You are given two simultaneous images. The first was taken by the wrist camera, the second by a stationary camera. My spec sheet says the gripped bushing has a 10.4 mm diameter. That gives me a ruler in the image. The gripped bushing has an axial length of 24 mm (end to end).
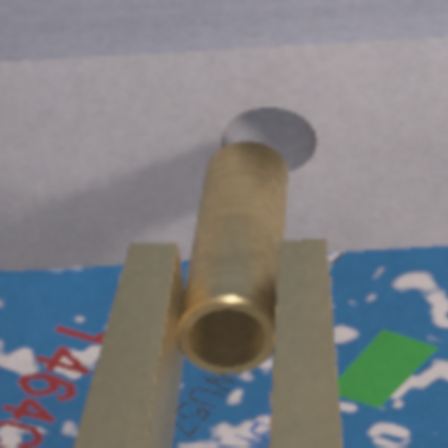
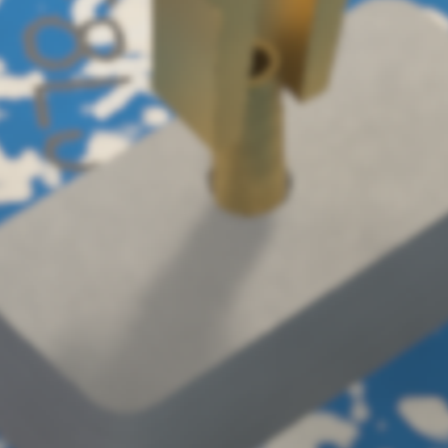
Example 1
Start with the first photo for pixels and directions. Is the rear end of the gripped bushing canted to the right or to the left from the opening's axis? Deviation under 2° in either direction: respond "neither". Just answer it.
neither

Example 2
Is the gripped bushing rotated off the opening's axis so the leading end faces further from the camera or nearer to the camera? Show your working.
If it were straight, the gripped bushing would be seen about 50° from end-on
It's seen about 41° from end-on
Its rear end leans 50 - 41 = 9° nearer to the camera, so its leading end points further from the camera
=> further

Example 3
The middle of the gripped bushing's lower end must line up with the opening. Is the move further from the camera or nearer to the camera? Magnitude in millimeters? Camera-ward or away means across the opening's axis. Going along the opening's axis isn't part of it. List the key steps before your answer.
The first photo: leading end at [247, 175], opening at [269, 142]
The second photo: leading end at [249, 191], opening at [249, 181]
Let g be the gap along the axis, d the offset away from the first photo's camera, and s the offset to the right in the first photo
s ≈ -2.4 mm
In the first photo it looks 4.0 mm out along the axis: 0.74 g + 0.67 d + 0.01 s = 4.0
In the second photo it looks -1.5 mm out along the axis: 0.67 g - 0.59 d + 0.45 s = -1.5
Solving: g = 2.4 mm, d = 3.4 mm
=> nearer, 3.4 mm
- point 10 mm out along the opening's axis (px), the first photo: [264, 209]
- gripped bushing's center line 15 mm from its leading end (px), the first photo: [235, 270]
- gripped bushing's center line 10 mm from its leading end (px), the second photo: [247, 138]
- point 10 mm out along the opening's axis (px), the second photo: [254, 133]
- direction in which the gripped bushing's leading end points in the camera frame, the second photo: [0.07, 0.75, 0.66]
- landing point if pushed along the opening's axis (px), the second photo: [248, 203]
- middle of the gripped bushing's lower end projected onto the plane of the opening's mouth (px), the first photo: [248, 160]
